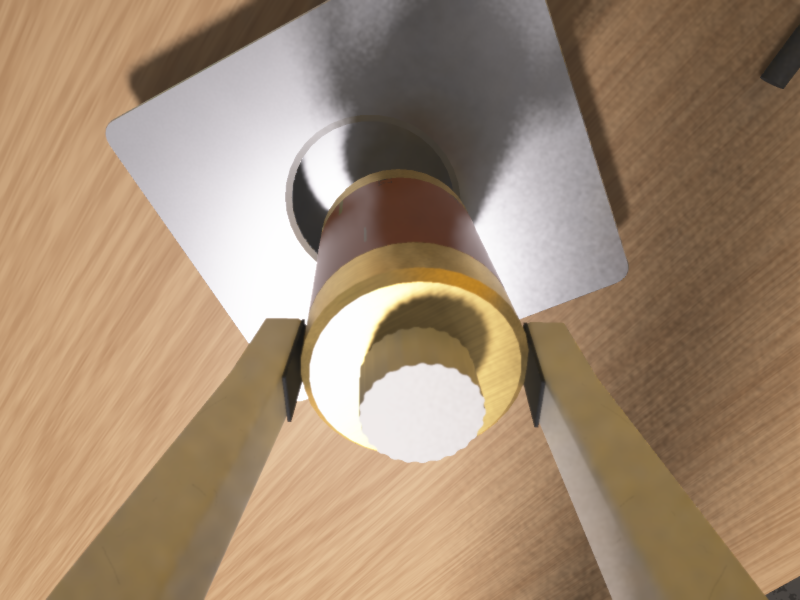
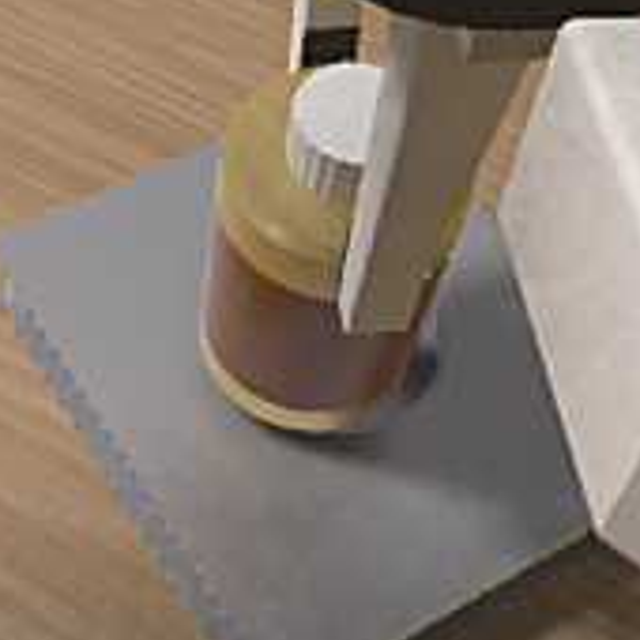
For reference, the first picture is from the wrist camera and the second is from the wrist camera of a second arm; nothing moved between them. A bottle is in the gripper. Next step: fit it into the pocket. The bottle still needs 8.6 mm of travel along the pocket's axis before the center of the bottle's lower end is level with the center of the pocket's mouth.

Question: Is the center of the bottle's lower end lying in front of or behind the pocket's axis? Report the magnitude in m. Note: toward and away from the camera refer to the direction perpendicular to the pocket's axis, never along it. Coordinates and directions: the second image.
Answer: 0.0105 m in front
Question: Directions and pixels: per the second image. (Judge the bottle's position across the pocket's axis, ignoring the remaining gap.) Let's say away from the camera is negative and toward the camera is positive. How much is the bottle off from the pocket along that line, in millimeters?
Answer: +10.5 mm
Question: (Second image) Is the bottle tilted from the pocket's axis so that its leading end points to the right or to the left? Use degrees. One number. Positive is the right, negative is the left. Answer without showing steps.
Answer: -1
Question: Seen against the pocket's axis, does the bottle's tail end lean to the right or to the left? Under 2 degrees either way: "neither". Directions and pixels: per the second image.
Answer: neither
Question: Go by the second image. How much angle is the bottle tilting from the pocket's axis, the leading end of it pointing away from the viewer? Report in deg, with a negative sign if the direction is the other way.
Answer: 5
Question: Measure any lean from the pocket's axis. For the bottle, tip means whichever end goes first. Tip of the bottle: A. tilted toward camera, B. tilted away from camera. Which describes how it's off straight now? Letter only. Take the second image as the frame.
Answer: B
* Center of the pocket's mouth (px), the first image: (372, 205)
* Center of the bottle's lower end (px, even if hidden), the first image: (397, 241)
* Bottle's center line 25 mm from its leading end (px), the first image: (402, 277)
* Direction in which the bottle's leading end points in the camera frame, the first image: [-0.06, -0.48, 0.88]
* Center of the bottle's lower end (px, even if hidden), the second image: (302, 339)
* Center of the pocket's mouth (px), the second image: (328, 330)
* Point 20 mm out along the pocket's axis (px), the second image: (340, 278)
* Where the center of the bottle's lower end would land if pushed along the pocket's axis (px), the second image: (297, 361)
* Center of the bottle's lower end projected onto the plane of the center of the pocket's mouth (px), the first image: (398, 231)
